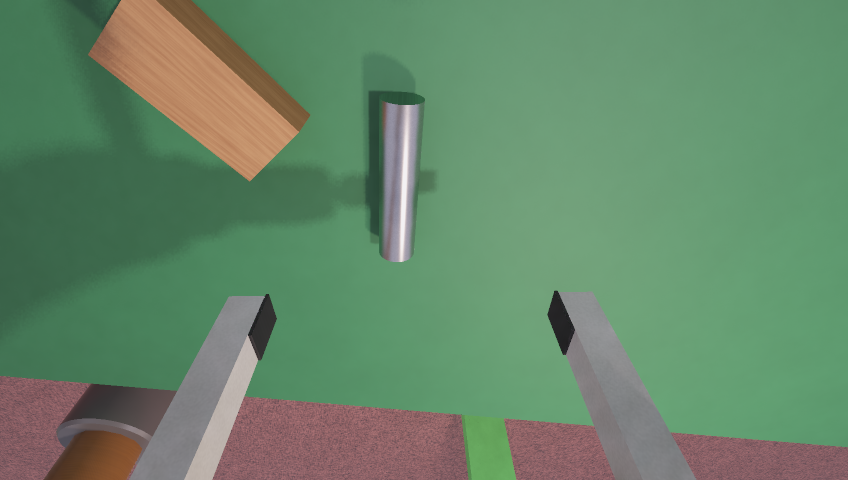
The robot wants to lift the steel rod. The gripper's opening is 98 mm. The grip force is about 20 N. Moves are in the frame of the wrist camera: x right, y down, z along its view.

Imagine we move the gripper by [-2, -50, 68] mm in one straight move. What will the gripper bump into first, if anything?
Nothing

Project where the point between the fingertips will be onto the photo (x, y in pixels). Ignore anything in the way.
[412, 188]

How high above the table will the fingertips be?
25 mm
